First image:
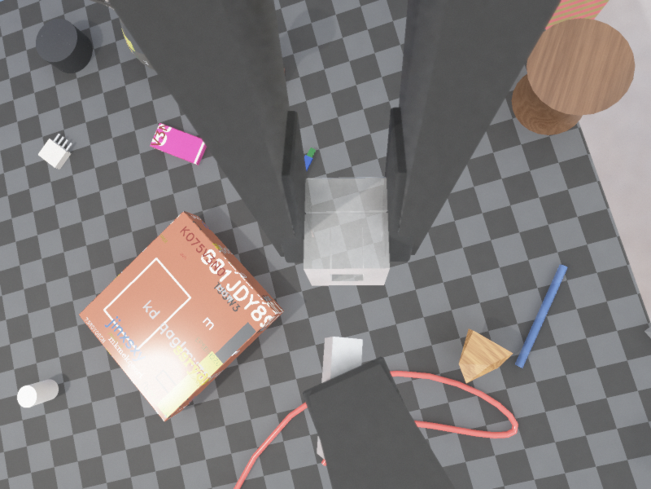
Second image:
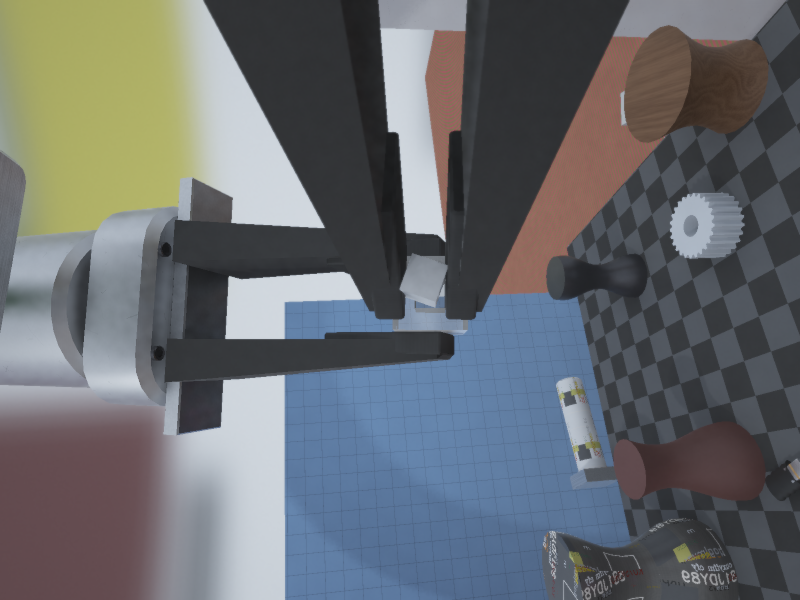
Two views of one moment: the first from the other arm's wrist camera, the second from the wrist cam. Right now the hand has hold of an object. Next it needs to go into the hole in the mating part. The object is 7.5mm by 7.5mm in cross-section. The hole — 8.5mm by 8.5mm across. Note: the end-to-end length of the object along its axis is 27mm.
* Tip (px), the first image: x=343, y=338
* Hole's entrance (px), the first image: x=347, y=277
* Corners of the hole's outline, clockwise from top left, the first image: x=329, y=274, x=363, y=274, x=363, y=280, x=331, y=281
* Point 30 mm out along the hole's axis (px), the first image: x=348, y=400
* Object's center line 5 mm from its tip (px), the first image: x=342, y=359
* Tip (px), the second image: x=425, y=288
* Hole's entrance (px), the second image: x=430, y=292
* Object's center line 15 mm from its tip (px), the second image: x=424, y=282
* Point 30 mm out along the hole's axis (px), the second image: x=429, y=273
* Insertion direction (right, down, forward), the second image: [0.06, 0.12, 0.99]
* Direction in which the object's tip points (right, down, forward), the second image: [0.06, 0.06, 1.00]
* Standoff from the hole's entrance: 15.6 mm
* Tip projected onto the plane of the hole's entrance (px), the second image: x=426, y=296
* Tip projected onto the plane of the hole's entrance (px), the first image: x=342, y=277

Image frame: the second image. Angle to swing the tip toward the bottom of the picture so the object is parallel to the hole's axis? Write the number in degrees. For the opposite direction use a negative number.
4

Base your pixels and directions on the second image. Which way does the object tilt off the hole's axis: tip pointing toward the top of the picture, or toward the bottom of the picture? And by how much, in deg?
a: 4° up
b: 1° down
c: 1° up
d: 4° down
a

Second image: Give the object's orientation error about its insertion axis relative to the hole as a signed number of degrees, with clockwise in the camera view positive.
19°

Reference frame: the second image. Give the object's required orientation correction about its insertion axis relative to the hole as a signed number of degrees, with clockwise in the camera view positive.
-19°

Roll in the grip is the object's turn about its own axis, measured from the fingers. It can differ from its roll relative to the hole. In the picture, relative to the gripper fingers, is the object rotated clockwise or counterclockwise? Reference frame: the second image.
It's rotated clockwise.

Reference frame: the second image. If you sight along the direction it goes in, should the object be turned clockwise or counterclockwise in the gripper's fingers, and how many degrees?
Counterclockwise, 19 degrees

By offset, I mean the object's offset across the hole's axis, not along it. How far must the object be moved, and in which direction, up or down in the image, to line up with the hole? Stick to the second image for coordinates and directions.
1.1 mm up

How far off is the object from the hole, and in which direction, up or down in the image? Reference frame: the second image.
1.1 mm down

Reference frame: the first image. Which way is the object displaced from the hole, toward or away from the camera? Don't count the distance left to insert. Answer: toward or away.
toward

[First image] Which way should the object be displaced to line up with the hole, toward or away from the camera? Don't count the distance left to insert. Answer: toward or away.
away
